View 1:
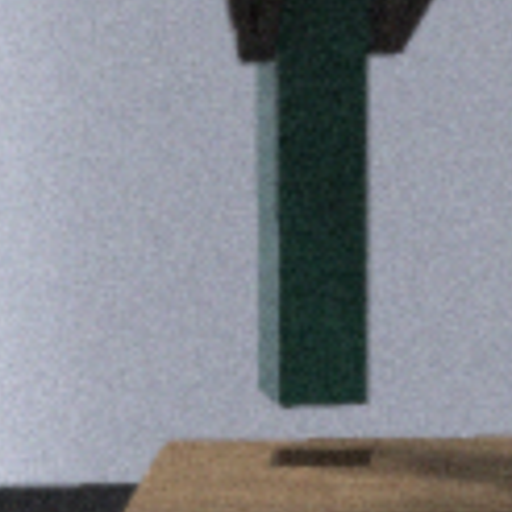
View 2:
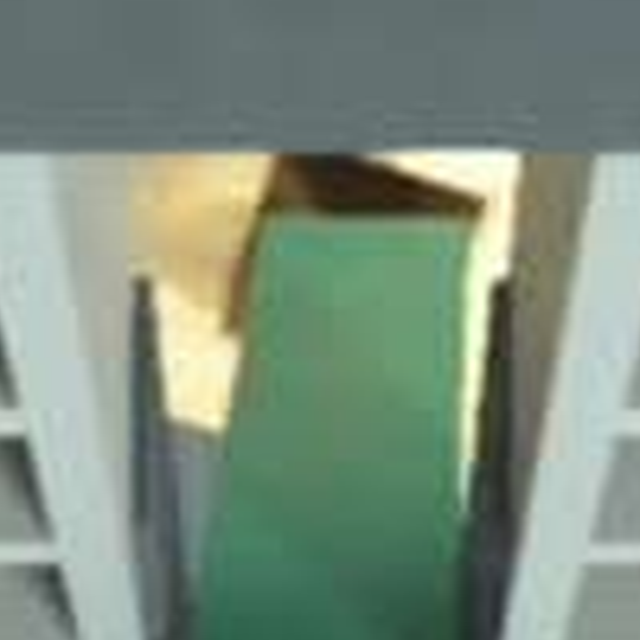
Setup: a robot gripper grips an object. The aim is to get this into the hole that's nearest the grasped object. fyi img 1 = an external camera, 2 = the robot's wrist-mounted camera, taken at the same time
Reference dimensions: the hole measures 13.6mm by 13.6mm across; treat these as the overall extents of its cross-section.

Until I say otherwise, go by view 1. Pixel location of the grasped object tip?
(313, 399)
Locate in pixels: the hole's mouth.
(322, 456)
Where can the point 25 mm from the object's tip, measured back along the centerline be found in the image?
(312, 223)
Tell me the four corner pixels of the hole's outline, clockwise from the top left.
(278, 446), (373, 445), (367, 465), (270, 466)
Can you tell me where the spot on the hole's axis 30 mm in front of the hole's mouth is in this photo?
(315, 246)
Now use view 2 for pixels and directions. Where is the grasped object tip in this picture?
(366, 314)
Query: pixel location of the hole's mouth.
(352, 266)
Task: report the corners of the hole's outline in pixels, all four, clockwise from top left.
(282, 133), (489, 200), (419, 395), (217, 332)
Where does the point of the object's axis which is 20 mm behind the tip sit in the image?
(353, 443)
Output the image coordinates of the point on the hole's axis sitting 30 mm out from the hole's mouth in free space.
(346, 445)
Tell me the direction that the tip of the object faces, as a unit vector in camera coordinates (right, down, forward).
[0.05, -0.54, 0.84]
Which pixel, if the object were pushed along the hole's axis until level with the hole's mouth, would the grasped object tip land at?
(367, 269)
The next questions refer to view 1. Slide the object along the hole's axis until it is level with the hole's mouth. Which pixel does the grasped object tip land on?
(315, 456)
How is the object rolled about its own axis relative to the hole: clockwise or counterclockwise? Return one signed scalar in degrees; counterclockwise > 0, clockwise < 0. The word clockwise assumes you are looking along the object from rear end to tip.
18
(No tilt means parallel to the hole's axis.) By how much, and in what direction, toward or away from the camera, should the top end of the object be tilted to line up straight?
2° toward the camera
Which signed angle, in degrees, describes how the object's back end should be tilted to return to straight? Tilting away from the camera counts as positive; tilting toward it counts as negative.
-2°
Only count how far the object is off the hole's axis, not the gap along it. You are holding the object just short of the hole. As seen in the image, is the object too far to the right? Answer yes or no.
No
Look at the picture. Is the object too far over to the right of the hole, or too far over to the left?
left
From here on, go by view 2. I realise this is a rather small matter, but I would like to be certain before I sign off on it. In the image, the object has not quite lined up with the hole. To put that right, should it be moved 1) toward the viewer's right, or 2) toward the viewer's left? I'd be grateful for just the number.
2
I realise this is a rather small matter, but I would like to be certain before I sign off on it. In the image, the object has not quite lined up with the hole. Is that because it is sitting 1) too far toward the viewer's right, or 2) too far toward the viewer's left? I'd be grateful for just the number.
1
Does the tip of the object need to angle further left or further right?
Further left
